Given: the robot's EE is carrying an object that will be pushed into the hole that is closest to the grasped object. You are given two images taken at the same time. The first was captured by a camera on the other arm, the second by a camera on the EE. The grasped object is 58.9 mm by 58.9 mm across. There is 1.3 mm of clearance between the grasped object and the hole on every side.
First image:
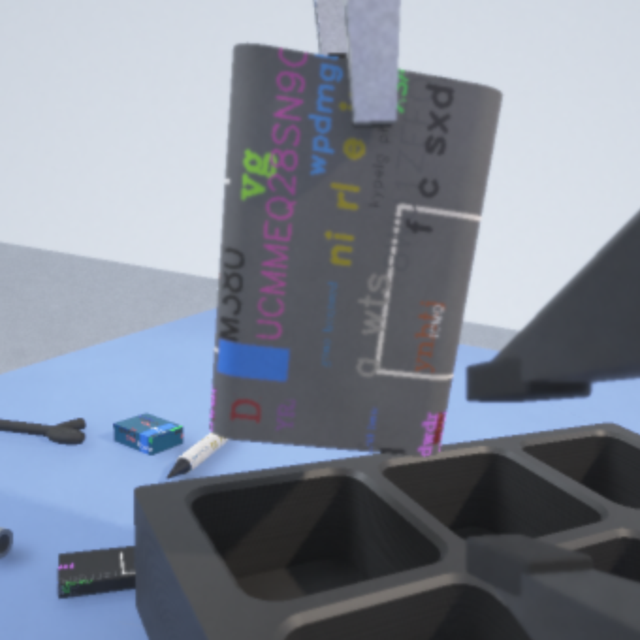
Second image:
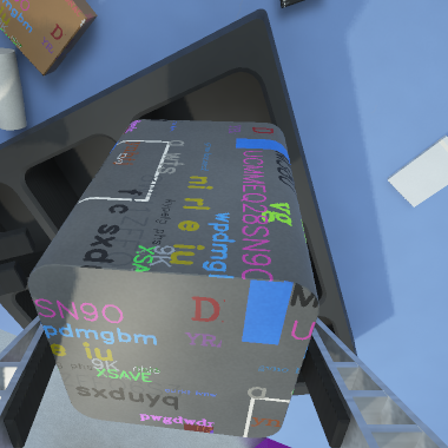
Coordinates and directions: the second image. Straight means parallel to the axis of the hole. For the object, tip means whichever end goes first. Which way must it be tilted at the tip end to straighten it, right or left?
right
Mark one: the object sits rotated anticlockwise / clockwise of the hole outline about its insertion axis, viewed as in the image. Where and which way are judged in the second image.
clockwise
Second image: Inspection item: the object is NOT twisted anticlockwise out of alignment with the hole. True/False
True
